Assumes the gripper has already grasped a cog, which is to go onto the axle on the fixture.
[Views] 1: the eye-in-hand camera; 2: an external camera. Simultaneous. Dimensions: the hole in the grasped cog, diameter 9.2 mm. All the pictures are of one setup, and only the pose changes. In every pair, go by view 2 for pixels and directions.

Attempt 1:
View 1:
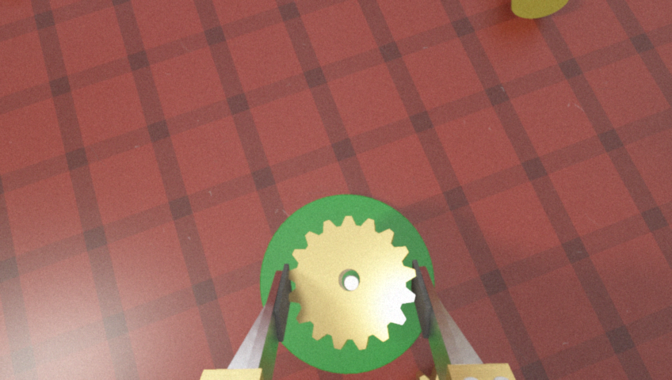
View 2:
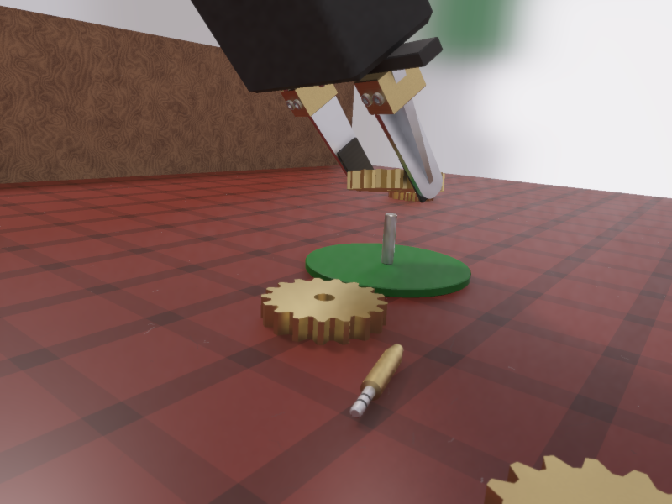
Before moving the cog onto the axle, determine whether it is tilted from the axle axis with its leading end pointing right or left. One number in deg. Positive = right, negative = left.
+3
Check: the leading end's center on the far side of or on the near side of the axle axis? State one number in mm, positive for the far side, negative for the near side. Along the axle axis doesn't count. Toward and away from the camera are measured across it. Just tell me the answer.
+0.9
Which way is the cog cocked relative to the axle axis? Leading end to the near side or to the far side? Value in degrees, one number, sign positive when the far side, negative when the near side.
-10
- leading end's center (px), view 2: (394, 190)
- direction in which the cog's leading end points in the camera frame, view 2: [-0.03, 1.00, 0.08]

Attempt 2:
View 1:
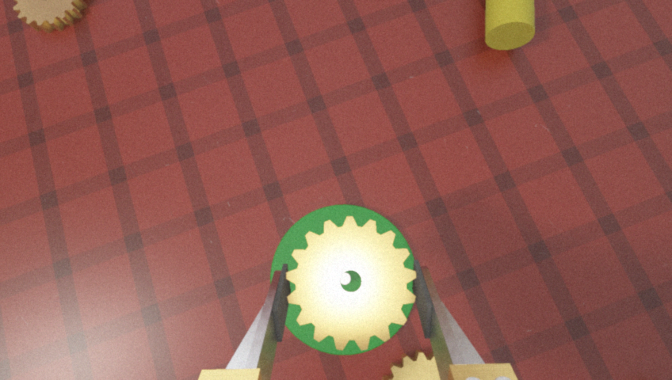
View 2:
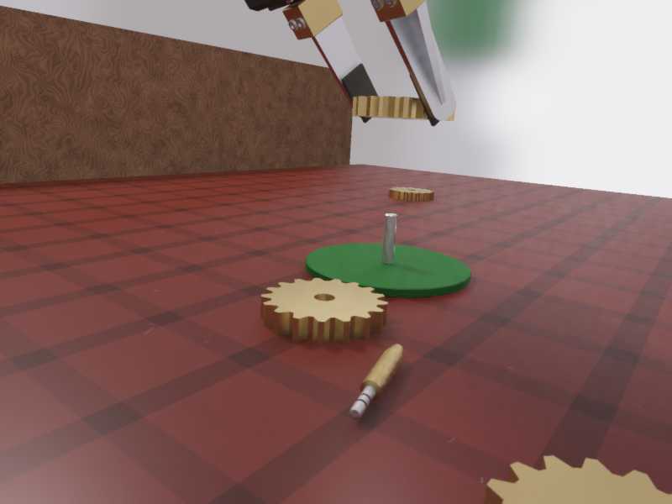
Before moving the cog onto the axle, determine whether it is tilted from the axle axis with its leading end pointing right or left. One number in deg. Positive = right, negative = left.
0
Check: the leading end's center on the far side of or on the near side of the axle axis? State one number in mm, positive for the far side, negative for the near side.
-3.1
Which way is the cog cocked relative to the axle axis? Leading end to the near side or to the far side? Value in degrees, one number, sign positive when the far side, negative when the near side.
0
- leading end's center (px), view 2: (402, 118)
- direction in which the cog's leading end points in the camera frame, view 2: [-0.05, 0.97, 0.25]

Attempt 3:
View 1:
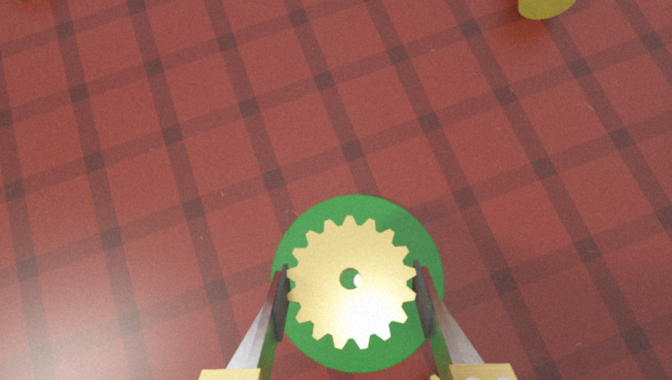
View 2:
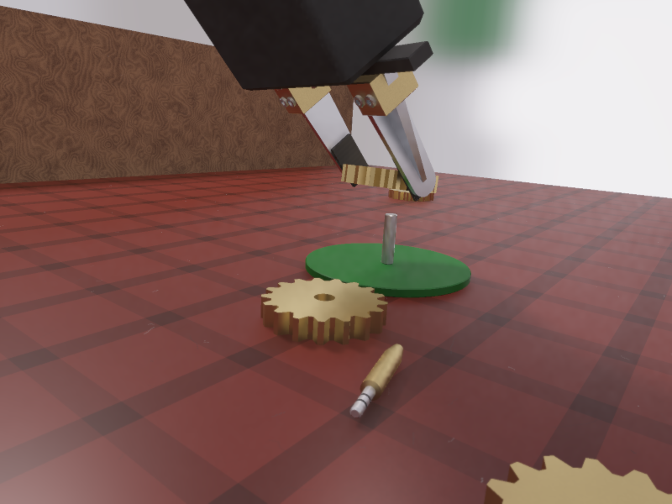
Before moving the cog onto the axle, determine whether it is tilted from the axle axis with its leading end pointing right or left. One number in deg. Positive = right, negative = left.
-3
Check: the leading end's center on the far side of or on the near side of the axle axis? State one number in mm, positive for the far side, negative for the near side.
+3.4
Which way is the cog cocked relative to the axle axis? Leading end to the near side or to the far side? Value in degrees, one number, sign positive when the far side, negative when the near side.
-5
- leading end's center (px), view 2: (388, 187)
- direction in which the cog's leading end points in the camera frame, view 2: [-0.12, 0.98, 0.17]

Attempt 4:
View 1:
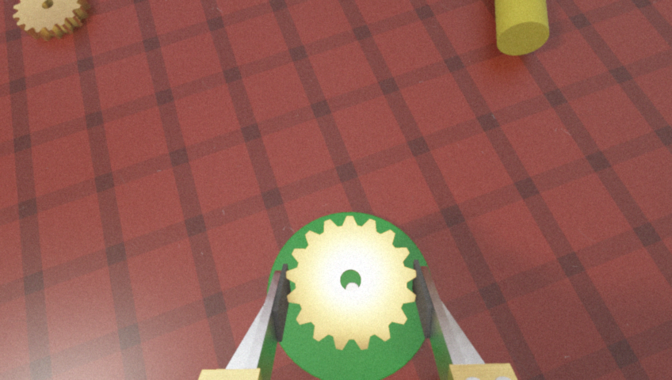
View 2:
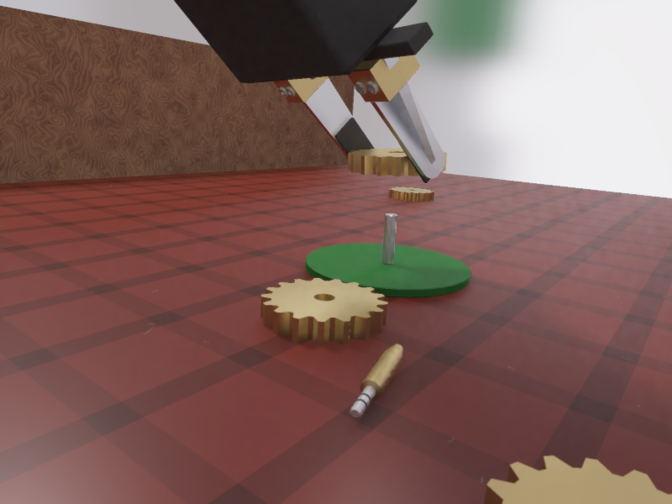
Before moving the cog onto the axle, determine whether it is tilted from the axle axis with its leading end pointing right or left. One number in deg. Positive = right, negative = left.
+3
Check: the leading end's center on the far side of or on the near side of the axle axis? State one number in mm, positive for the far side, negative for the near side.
+1.4
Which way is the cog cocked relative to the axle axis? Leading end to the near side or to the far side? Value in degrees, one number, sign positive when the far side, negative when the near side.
+3
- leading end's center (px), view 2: (396, 169)
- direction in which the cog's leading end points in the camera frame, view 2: [0.01, 0.96, 0.29]
